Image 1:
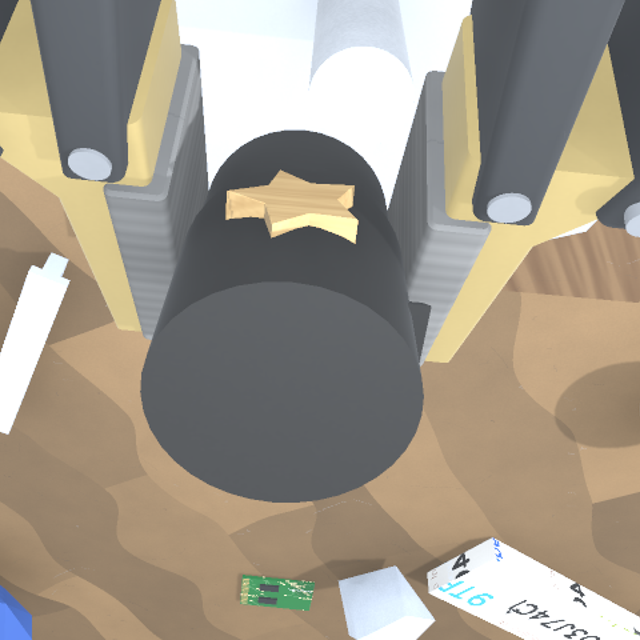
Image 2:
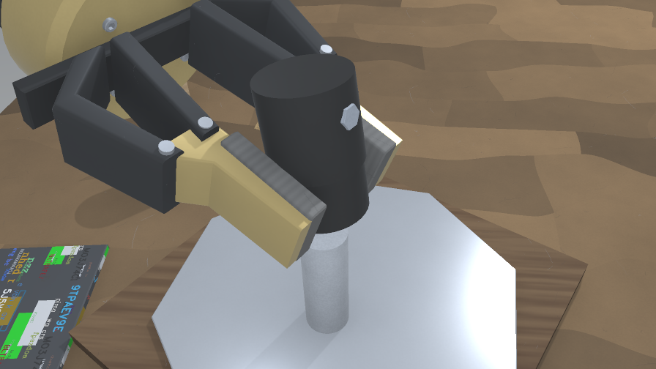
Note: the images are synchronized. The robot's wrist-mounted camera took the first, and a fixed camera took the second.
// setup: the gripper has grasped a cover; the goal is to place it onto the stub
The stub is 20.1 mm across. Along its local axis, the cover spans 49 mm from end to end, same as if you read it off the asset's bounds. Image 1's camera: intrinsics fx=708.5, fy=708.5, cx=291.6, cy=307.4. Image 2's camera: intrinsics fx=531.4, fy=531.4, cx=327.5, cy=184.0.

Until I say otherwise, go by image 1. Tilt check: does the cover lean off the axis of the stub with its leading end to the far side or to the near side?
far side
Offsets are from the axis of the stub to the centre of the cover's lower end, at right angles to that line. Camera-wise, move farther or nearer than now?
Nearer
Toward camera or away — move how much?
9.4 mm toward the camera.
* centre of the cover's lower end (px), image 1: (296, 217)
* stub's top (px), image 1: (360, 99)
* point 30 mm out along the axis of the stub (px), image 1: (363, 179)
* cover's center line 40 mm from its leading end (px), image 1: (285, 355)
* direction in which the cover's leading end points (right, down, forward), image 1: [0.04, -0.53, 0.85]
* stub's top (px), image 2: (323, 231)
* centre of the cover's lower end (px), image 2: (325, 205)
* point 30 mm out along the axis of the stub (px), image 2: (320, 174)
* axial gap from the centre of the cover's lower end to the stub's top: 27.2 mm
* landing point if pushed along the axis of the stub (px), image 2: (327, 258)
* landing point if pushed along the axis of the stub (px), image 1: (303, 142)
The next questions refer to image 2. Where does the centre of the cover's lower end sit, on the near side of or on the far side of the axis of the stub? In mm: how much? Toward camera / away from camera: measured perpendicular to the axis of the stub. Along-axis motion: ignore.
near side, 14.3 mm
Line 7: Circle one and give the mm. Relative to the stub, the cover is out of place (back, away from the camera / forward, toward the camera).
Forward, toward the camera, 14.3 mm
